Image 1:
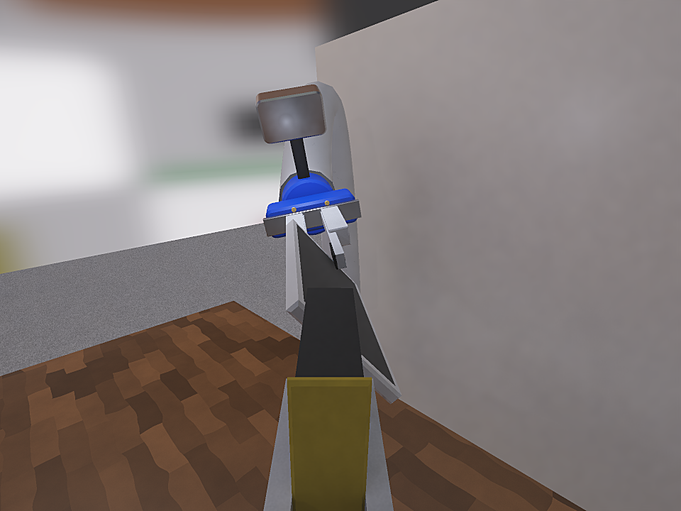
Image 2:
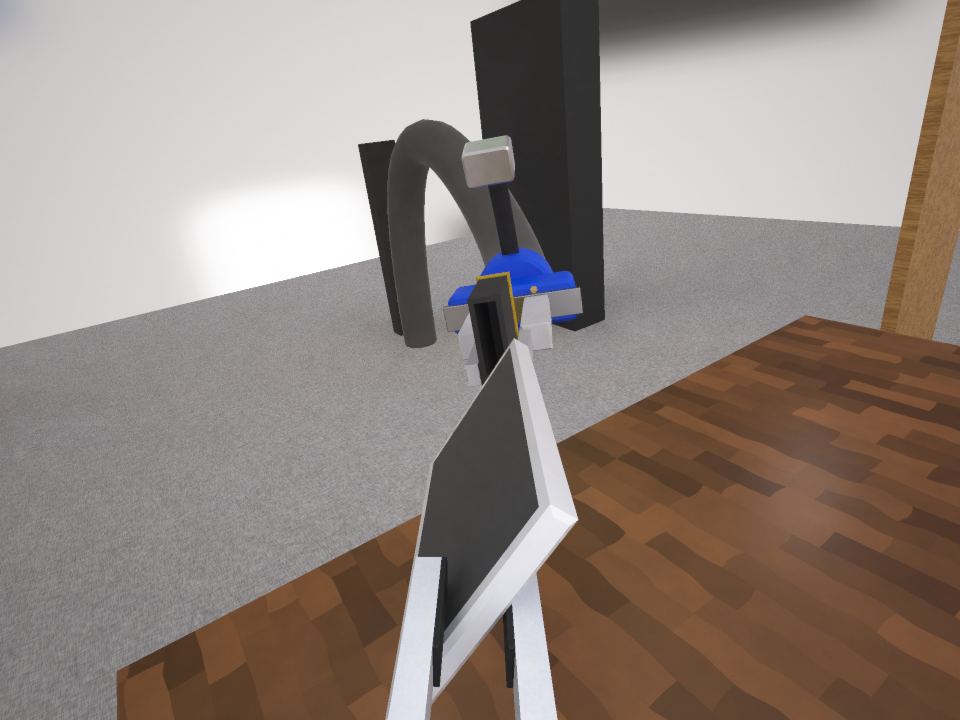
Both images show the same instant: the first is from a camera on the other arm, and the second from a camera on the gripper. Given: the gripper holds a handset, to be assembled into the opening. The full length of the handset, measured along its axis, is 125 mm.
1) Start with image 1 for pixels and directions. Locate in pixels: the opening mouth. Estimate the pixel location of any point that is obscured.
(329, 383)
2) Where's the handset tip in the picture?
(348, 358)
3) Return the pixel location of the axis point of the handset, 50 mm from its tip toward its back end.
(334, 303)
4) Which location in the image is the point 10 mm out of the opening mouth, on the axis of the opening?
(329, 366)
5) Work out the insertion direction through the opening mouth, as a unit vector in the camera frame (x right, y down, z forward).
[0.02, 0.36, -0.93]
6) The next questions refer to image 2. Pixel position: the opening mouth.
(497, 377)
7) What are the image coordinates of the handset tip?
(477, 406)
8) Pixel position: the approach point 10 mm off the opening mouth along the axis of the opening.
(495, 385)
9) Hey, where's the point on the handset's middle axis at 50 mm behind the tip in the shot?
(476, 462)
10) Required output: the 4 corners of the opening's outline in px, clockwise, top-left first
(473, 304), (495, 300), (519, 445), (499, 447)
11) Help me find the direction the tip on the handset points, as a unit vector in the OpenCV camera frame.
[0.00, -0.32, 0.95]
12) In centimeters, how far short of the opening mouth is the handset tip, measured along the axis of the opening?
2.14 cm
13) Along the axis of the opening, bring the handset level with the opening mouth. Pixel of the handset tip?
(482, 387)
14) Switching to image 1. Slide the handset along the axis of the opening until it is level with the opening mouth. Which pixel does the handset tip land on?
(351, 392)
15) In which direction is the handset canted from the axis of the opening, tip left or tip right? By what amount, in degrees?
Right, 6 degrees
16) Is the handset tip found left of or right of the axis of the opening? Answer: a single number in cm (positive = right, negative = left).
+0.81
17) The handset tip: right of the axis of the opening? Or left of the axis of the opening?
Right
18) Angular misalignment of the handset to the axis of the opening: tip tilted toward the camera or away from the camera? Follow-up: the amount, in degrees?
0 degrees
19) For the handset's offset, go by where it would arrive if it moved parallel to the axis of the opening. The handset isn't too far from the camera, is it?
Yes, it is.
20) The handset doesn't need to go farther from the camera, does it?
No, it doesn't.
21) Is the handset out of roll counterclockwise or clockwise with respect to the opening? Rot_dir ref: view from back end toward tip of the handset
Clockwise
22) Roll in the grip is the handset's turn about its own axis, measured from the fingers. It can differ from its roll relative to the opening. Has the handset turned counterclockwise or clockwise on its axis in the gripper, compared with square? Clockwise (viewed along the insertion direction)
Clockwise
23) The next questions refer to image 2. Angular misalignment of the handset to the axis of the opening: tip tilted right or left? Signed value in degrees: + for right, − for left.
-6
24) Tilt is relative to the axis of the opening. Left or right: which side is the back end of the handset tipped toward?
Right
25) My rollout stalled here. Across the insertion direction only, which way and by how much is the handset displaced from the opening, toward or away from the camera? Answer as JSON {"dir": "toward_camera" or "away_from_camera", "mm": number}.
{"dir": "away_from_camera", "mm": 7.2}
